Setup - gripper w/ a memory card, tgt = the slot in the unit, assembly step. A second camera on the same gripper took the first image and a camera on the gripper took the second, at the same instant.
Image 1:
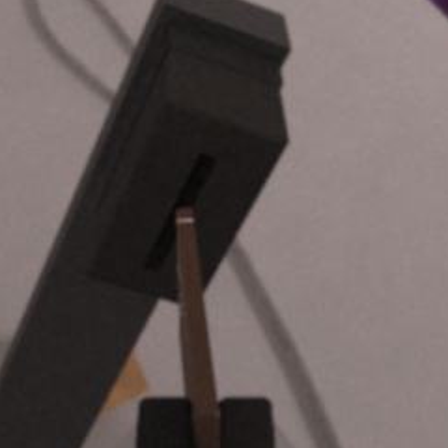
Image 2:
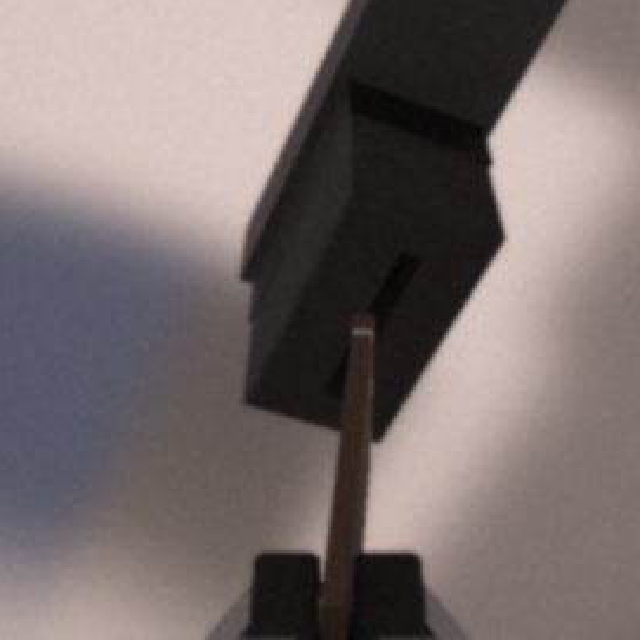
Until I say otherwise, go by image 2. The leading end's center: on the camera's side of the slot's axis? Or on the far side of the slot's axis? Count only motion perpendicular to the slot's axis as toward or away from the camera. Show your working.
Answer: Image 2: leading end at [363, 392], slot at [371, 328]
Image 1: leading end at [185, 274], slot at [178, 215]
Let g be the gap along the axis, d the offset away from image 2's camera, and s the offset to the right in image 2
s ≈ -1.2 mm
In image 2 it looks 6.9 mm out along the axis: 0.68 g + 0.73 d + 0.01 s = 6.9
In image 1 it looks 8.2 mm out along the axis: 0.66 g - 0.75 d + 0.06 s = 8.2
Solving: g = 11.3 mm, d = -1.1 mm
Answer: Camera's side
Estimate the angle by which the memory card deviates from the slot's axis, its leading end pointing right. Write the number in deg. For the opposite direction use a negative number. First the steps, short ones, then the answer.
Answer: Leading end at [363, 392]
20 mm back along its center line: [346, 557]
If it were straight, that would be at [367, 554]
The difference has a component of 21.0 px left
At about 10.57 px/mm, that's 21.0 / 10.57 = 2.0 mm
Its rear end leans asin(2.0 / 20) = 6° that way, so its leading end points right
Answer: 6
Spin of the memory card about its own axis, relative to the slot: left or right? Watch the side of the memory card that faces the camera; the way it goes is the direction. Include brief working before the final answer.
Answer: Across its leading end, its midline runs from [354, 391] to [372, 393]
Matched to the slot, that would run from [354, 389] to [371, 395]
So it's rolled about 22° left
Answer: Left
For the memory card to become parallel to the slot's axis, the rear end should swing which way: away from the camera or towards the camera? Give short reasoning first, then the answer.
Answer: If it were straight, the memory card would be seen about 46° from end-on
It's seen about 48° from end-on
Its rear end leans 48 - 46 = 2° away from the camera, so its leading end points towards the camera
Answer: Towards
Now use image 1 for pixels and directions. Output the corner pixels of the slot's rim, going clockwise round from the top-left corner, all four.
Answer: [200, 152], [218, 158], [159, 272], [142, 267]
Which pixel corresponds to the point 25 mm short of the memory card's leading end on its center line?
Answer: [202, 434]
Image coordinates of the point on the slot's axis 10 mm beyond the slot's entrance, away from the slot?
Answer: [177, 262]
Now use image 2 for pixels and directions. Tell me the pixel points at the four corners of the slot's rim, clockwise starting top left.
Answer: [401, 251], [423, 258], [343, 398], [322, 392]
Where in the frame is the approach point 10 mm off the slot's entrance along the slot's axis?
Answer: [373, 390]
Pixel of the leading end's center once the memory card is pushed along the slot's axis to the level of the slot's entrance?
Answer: [361, 322]
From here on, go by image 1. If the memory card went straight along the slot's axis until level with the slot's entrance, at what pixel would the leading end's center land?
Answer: [186, 220]
